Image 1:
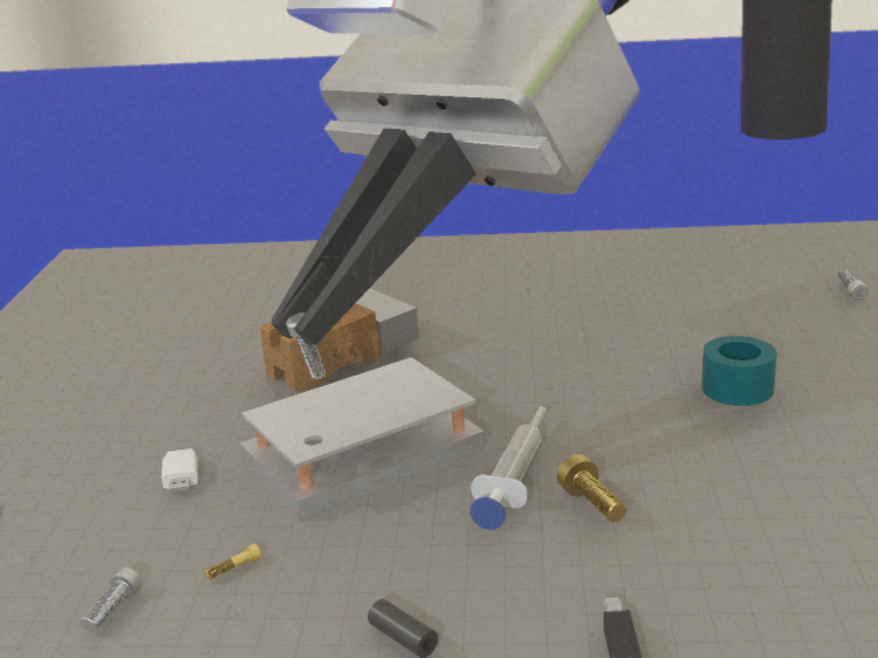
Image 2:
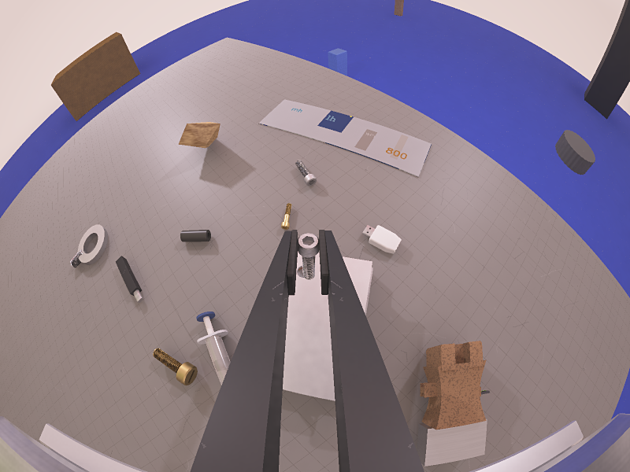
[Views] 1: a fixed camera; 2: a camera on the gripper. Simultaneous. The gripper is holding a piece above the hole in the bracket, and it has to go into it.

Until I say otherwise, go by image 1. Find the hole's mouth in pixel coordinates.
x=313, y=440
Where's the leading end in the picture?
x=319, y=374
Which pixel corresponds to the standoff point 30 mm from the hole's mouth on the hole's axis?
x=305, y=371
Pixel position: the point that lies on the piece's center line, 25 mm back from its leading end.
x=298, y=321
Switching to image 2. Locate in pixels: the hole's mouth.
x=303, y=271
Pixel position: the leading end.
x=309, y=274
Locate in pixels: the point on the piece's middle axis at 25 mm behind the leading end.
x=308, y=242
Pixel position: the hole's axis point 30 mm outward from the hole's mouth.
x=296, y=249
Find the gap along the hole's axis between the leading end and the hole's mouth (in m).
0.0226 m
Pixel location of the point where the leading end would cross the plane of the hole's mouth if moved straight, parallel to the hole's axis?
x=312, y=288
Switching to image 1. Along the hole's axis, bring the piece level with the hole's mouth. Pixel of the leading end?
x=325, y=425
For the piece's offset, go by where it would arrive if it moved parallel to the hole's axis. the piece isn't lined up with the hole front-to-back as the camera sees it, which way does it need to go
forward, toward the camera
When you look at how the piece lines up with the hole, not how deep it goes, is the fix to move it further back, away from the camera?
No
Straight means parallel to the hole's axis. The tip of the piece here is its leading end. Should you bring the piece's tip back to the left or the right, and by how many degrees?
The left, 13°
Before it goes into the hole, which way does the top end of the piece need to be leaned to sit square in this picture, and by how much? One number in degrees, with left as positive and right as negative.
-13°
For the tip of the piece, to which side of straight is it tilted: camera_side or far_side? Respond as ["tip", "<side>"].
["tip", "far_side"]
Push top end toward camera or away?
away
